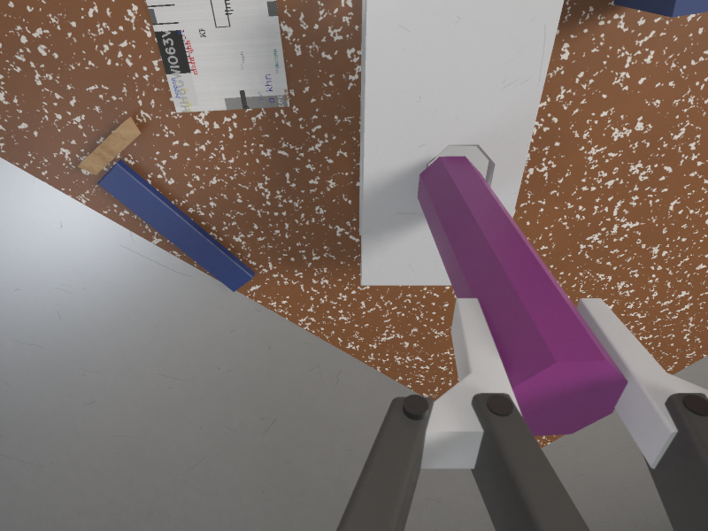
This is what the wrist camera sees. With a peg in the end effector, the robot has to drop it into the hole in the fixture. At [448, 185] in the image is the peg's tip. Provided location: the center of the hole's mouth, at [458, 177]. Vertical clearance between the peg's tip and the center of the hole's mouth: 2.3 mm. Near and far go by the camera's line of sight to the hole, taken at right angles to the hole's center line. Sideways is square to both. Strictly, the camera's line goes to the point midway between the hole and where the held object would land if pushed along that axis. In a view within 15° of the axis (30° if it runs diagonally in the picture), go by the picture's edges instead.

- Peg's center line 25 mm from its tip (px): [464, 215]
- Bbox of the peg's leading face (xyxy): [417, 156, 479, 212]
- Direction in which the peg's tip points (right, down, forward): [-0.06, -0.58, 0.81]
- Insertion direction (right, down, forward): [0.00, -0.58, 0.82]
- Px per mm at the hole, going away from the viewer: 2.2
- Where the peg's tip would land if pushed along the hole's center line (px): [447, 182]

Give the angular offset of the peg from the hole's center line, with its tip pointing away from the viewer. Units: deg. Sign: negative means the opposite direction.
-2

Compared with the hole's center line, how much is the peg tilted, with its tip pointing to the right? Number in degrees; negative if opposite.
-3

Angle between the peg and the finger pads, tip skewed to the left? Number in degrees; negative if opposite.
3

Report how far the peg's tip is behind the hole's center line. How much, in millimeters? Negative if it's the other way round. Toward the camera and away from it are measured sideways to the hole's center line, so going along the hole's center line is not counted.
0.0
